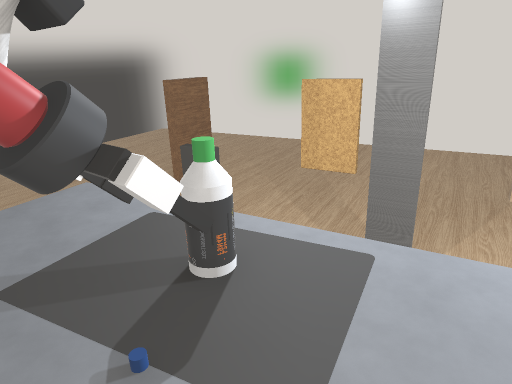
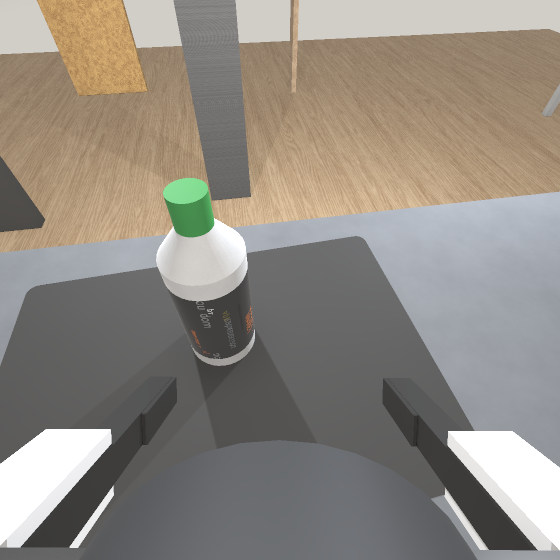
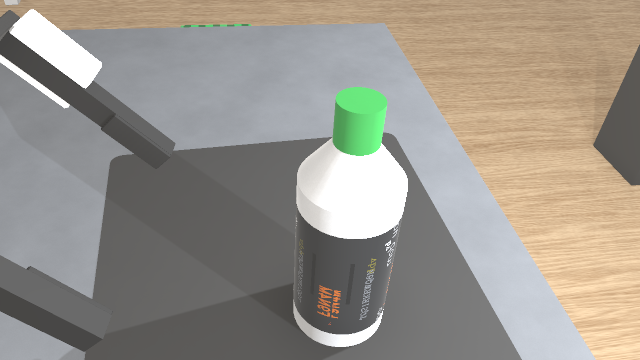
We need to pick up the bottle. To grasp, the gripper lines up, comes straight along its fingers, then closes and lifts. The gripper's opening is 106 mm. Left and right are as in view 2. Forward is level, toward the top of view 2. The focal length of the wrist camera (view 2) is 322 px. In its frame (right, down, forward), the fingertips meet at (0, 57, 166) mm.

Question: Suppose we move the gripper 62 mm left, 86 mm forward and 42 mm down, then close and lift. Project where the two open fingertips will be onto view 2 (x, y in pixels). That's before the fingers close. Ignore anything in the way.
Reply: (133, 302) and (268, 302)

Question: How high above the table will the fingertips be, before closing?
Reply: 96 mm

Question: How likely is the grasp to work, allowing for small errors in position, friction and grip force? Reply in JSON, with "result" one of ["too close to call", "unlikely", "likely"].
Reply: {"result": "too close to call"}

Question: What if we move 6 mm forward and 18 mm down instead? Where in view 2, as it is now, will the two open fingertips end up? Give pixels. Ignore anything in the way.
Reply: (187, 391) and (372, 392)

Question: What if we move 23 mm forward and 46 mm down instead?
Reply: (200, 381) and (357, 382)
